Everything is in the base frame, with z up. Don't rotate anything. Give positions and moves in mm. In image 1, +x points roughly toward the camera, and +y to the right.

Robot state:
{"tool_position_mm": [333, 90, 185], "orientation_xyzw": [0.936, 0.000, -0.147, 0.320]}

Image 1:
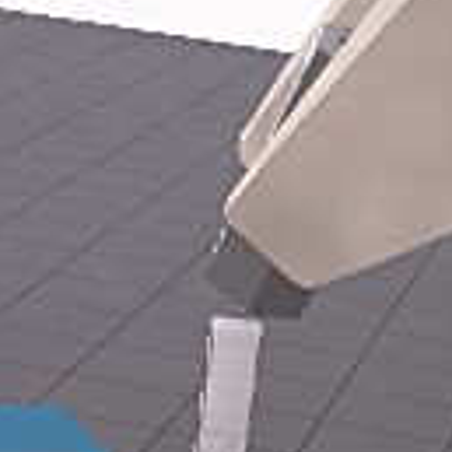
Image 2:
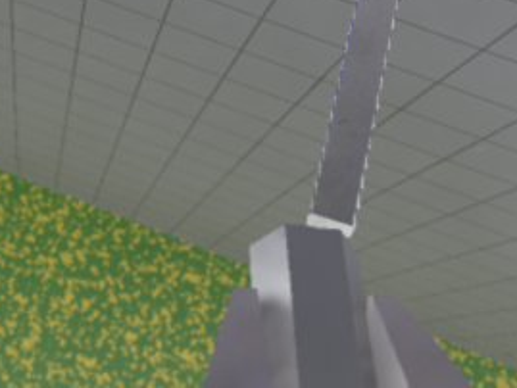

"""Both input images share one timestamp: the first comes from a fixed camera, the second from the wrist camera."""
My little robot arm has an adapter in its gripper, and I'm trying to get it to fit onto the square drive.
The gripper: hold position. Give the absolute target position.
[333, 90, 185]
